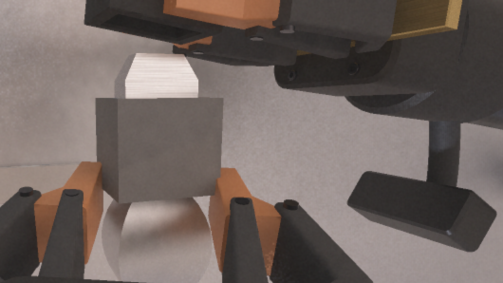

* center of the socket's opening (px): (150, 29)
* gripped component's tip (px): (155, 54)
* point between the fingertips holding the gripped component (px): (156, 190)
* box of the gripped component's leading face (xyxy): [128, 53, 183, 56]
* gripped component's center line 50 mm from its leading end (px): (155, 186)
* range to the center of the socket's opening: 16.0 cm
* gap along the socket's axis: 8.6 mm
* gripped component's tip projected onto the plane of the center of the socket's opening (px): (158, 30)
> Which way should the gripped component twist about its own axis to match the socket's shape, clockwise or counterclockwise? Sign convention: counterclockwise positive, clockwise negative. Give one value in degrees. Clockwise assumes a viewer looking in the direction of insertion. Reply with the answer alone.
-5
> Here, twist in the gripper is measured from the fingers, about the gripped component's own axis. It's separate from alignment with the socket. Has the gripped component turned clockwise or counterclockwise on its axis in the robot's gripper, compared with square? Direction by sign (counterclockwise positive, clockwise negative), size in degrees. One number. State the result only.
-22
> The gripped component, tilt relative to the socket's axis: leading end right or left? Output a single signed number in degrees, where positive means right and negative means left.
-6
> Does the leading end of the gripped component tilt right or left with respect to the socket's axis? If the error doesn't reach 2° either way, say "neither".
left
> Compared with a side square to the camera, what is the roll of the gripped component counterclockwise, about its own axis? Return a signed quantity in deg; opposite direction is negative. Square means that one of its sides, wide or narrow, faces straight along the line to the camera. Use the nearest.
-21
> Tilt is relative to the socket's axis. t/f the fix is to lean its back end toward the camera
true
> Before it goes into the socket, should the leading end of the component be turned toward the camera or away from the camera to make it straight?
away
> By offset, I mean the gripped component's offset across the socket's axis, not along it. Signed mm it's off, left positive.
-2.9 mm
